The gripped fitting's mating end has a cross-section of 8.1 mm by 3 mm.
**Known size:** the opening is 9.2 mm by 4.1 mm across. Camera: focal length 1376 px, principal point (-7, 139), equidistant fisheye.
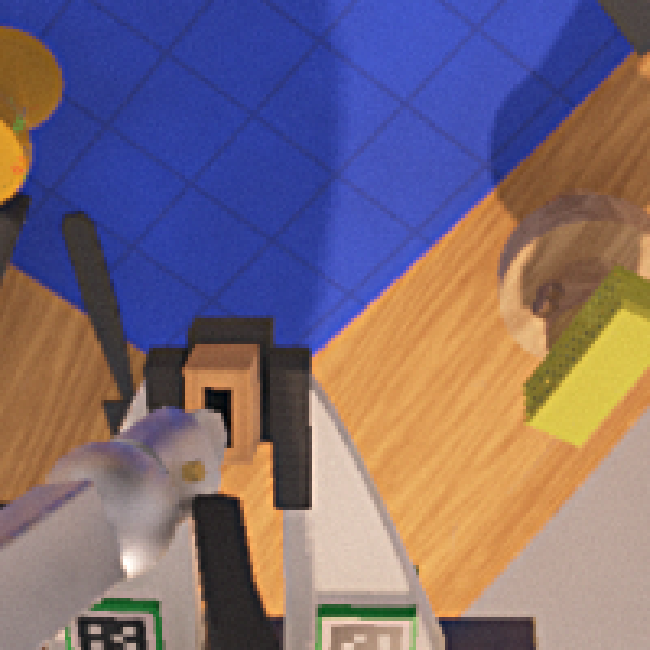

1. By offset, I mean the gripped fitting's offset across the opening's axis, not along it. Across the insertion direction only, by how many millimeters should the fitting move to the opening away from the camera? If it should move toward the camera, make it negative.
+3 mm
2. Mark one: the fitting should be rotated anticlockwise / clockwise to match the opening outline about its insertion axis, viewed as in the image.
clockwise
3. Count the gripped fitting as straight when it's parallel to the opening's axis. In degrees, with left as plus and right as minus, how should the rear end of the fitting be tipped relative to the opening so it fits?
-19°
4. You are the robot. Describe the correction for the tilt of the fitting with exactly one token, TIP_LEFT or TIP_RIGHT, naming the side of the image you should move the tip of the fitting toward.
TIP_LEFT
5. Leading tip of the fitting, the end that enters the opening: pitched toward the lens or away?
Toward the lens
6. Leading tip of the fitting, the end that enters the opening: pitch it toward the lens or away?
Away
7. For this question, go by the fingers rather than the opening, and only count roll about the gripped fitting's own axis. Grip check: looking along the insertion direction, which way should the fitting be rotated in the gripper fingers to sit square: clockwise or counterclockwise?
Clockwise
